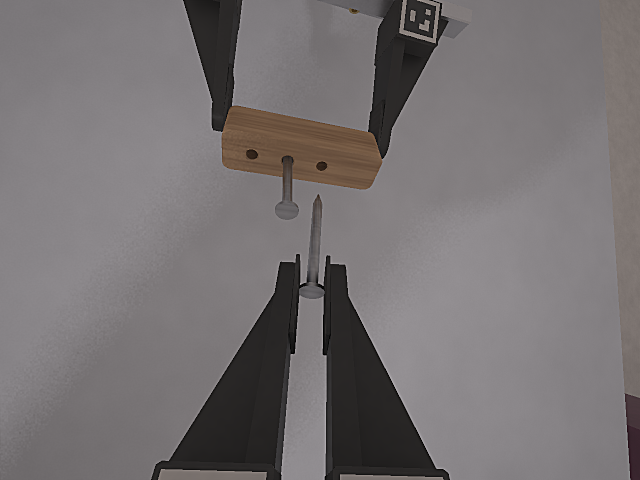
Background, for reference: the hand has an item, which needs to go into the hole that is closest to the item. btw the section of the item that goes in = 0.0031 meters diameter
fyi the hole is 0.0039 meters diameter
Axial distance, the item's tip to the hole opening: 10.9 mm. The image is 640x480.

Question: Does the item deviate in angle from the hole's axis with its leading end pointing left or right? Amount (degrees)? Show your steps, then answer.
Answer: Leading end at (318,194)
30 mm back along its center line: (313,269)
If it were straight, that would be at (324,268)
The difference has a component of 11.6 px left
At about 3.68 px/mm, that's 11.6 / 3.68 = 3.2 mm
Its back end leans asin(3.2 / 30) = 6° that way, so its leading end points right
Final answer: Right, 6 degrees
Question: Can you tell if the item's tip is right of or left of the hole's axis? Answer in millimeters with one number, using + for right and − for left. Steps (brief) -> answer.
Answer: Leading end at (318,194), hole at (321,167)
Gap along the axis ≈ 10.9 mm
Pushed straight in, it lands at (316,174)
Its miss has a component of 5.8 px left
Scale that way ≈ 2.81 px/mm
Offset = 5.8 / 2.81 = 2.1 mm
Final answer: -2.1
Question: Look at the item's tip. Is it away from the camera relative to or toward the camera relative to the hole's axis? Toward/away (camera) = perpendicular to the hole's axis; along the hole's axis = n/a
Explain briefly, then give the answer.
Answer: Leading end at (318,194), hole at (321,167)
Gap along the axis ≈ 10.9 mm
Pushed straight in, it lands at (316,174)
Its miss has a component of 7.0 px away from the camera
Scale that way ≈ 2.31 px/mm
Offset = 7.0 / 2.31 = 3.0 mm
Final answer: Away
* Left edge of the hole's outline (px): (316,167)
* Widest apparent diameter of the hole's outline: 11 px
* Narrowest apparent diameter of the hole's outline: 9 px
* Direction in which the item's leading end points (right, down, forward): [0.04, -0.77, 0.63]
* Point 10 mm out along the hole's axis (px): (323,185)
